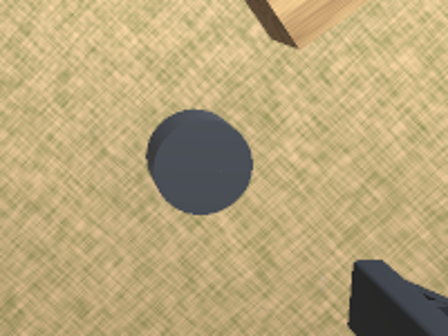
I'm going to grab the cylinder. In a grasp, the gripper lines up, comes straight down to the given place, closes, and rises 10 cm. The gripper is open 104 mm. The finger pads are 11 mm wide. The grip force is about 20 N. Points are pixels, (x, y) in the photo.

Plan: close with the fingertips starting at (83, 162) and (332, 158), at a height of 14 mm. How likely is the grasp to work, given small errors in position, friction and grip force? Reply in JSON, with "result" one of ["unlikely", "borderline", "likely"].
{"result": "likely"}
